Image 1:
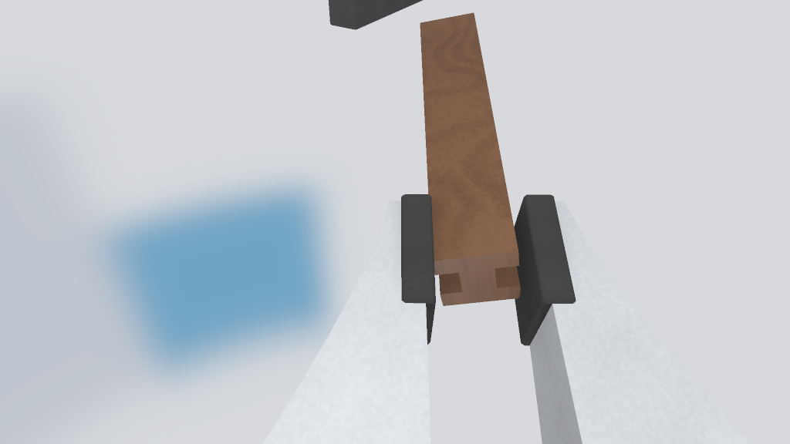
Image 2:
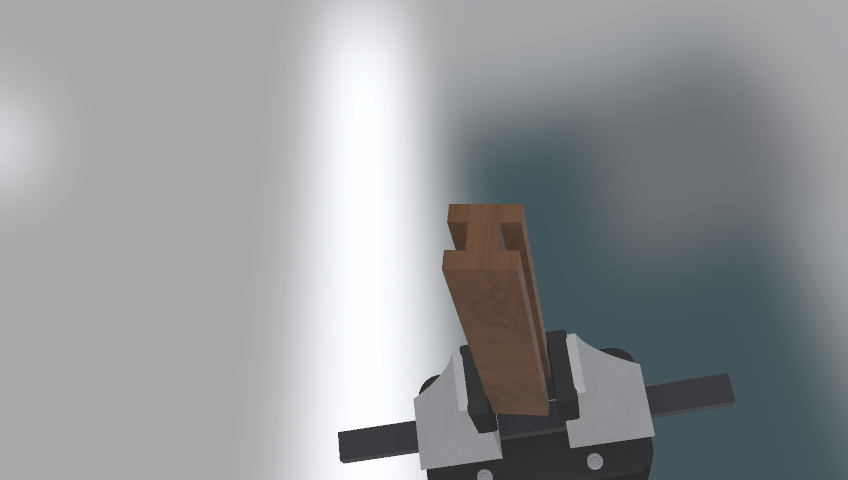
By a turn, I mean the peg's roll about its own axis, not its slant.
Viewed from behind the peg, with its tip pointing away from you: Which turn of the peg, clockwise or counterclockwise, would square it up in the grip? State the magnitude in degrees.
Clockwise, 12°
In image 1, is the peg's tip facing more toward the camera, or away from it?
Away
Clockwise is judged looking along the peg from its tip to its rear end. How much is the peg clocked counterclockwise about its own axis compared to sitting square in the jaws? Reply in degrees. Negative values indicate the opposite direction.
-12
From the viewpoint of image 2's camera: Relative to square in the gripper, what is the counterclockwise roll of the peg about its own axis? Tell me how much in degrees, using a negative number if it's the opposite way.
-12
